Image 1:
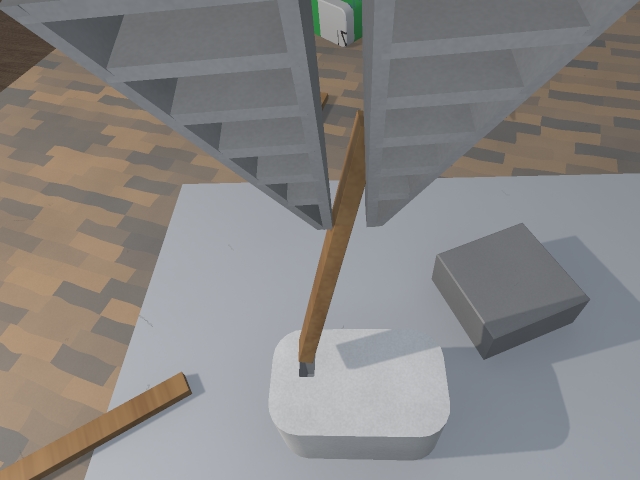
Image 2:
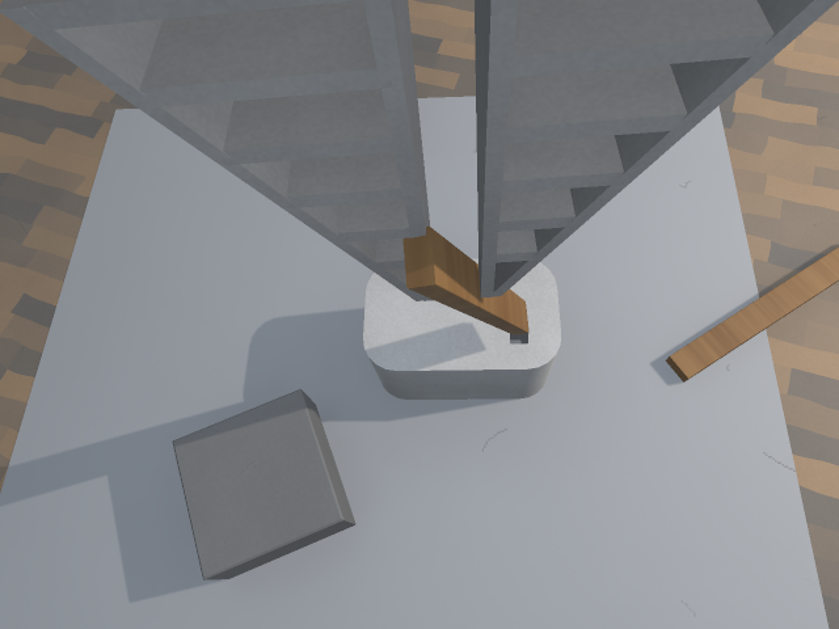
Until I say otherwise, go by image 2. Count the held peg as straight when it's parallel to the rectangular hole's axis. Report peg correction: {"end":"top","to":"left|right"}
{"end":"top","to":"right"}
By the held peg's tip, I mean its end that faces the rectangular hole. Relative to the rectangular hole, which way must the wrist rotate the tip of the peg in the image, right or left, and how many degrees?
Left, 11.7 degrees
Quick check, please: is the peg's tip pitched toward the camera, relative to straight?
No
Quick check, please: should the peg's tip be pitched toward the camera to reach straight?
Yes
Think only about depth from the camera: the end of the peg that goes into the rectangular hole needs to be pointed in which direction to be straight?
Toward the camera
